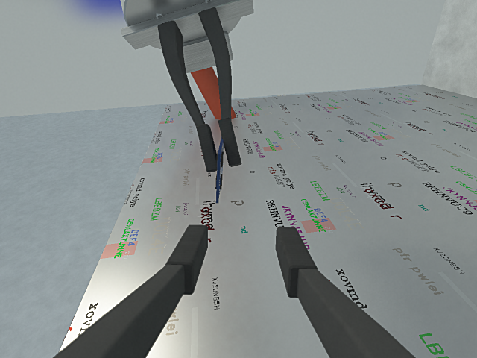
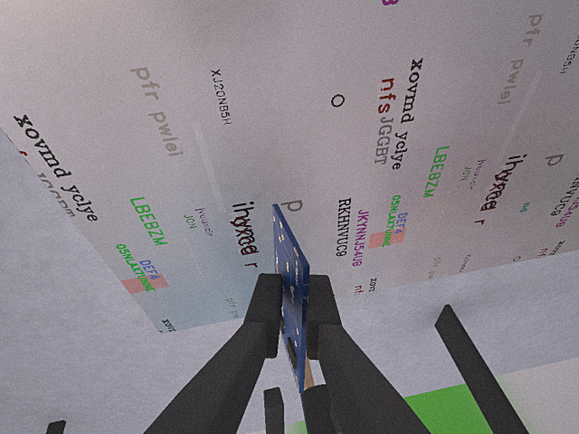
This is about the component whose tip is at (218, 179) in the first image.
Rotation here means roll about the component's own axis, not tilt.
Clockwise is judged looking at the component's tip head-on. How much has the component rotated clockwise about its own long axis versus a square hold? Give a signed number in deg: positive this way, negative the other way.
19

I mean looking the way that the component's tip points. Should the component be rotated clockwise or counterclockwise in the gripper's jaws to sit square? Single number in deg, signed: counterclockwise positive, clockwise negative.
-19
